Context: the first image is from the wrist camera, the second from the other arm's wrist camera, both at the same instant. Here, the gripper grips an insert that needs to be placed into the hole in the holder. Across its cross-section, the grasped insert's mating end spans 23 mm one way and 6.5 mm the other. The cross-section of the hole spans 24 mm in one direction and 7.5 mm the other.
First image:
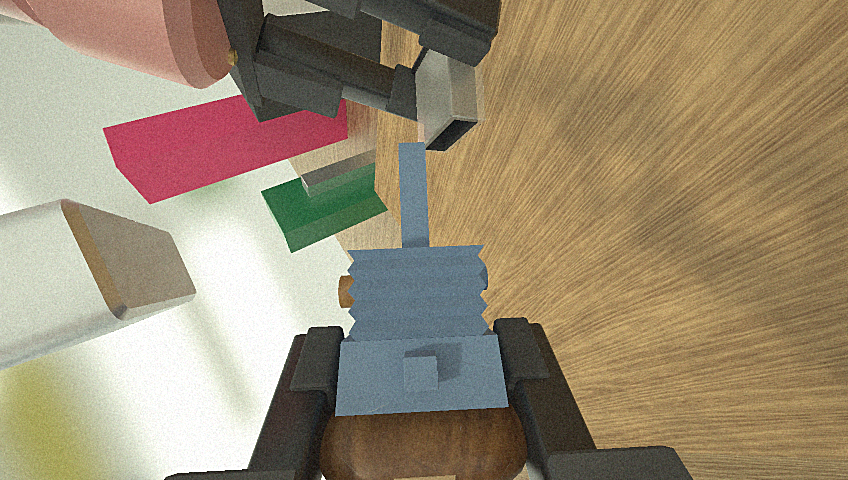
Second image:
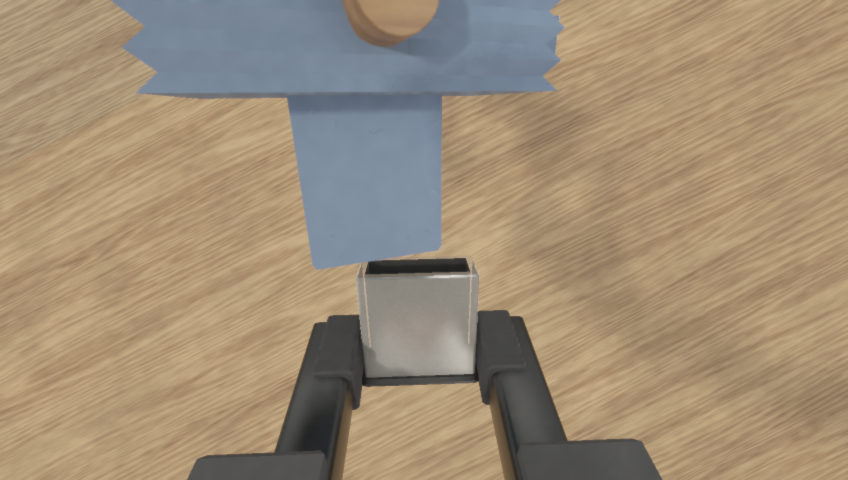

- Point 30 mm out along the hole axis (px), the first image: (453, 231)
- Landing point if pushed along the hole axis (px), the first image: (410, 122)
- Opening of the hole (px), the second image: (417, 265)
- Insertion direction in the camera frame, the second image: [0.02, 0.93, 0.37]

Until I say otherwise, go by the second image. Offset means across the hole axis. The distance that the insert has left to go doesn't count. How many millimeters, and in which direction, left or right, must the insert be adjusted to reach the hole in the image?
8.2 mm, right

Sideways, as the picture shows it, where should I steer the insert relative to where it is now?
Further right
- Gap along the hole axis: 10.1 mm
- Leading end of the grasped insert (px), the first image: (412, 157)
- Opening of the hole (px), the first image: (448, 137)
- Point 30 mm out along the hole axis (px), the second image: (413, 133)
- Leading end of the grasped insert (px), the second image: (377, 253)
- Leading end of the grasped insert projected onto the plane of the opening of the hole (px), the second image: (380, 300)
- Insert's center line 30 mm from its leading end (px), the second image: (363, 73)
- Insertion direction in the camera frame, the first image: [-0.04, -0.99, 0.09]
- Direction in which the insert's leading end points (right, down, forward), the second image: [0.02, 0.93, 0.37]
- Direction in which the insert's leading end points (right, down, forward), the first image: [-0.04, -0.99, 0.09]

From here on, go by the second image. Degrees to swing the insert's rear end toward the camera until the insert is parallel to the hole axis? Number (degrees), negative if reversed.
0

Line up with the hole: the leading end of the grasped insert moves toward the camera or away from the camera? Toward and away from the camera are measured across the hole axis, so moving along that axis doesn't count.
Away

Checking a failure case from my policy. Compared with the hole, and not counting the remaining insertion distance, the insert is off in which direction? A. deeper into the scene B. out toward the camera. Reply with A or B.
B
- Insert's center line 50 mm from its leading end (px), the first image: (419, 341)

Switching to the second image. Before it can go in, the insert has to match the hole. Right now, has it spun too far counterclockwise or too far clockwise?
counterclockwise
